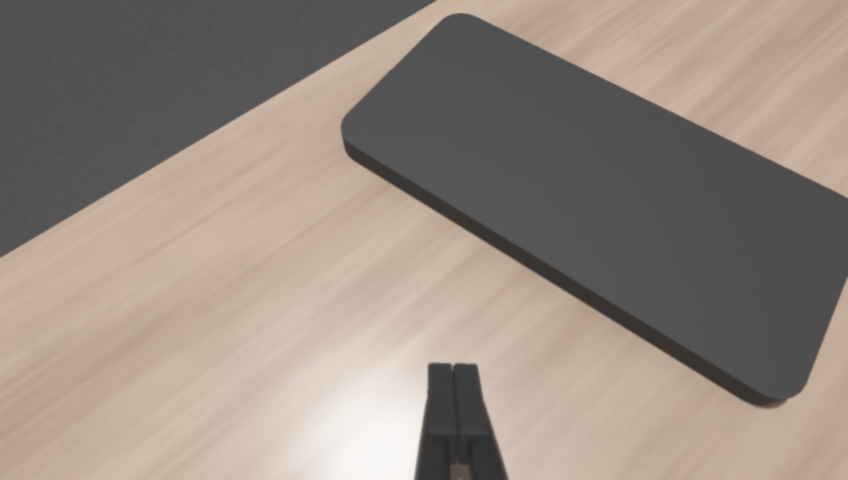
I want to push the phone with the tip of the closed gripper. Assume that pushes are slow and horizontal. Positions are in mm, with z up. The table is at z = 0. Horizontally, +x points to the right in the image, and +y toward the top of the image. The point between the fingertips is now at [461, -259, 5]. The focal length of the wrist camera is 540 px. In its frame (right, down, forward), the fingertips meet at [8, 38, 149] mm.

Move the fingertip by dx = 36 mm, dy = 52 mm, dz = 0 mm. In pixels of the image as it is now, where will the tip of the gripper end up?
[559, 213]

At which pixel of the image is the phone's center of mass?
[586, 177]

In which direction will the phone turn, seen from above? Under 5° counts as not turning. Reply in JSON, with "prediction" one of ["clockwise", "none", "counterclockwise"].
{"prediction": "none"}
